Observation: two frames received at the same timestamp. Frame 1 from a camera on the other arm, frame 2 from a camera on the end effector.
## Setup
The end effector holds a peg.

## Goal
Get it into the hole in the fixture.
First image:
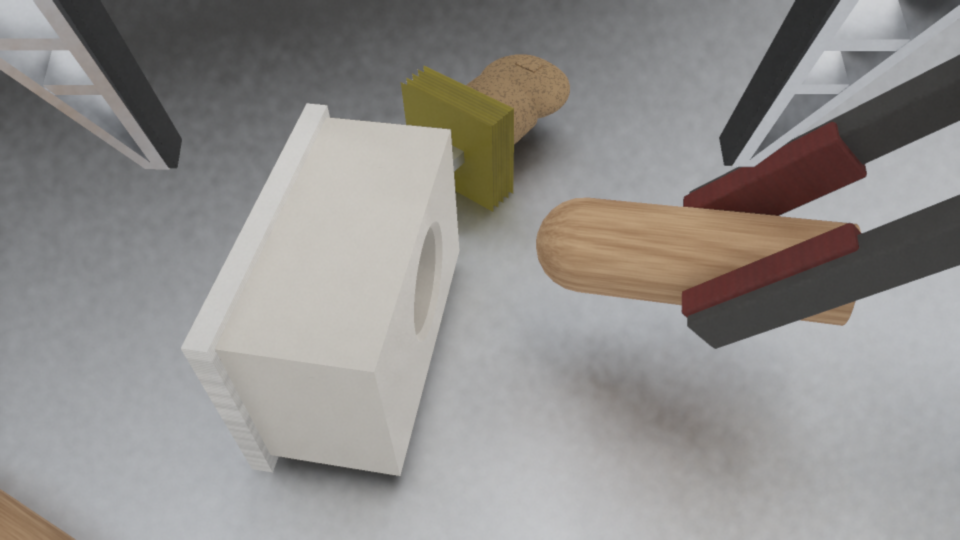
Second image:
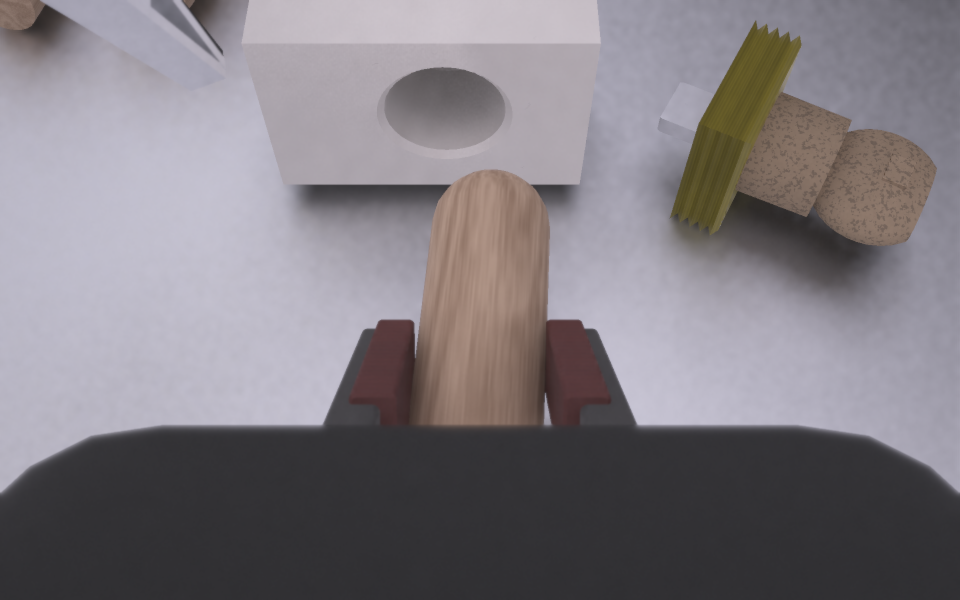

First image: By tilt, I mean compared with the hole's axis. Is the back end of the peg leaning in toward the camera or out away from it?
toward

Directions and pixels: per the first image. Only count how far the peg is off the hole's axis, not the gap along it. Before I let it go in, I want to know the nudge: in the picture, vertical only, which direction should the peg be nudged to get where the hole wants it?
Down
